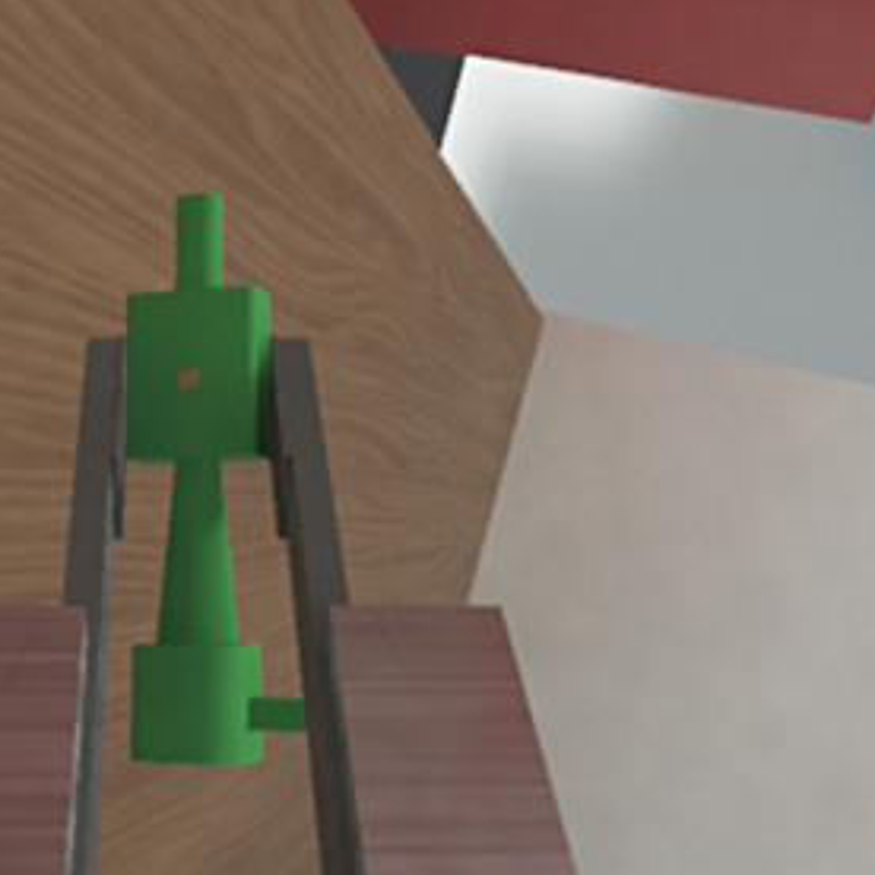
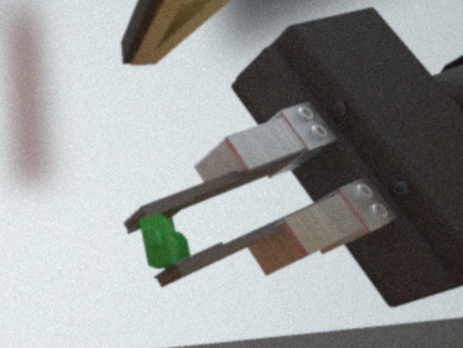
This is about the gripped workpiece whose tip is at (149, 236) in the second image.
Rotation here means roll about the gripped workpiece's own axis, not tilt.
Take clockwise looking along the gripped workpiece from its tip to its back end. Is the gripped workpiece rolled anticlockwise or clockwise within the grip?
Clockwise
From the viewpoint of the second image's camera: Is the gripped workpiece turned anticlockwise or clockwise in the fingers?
Clockwise
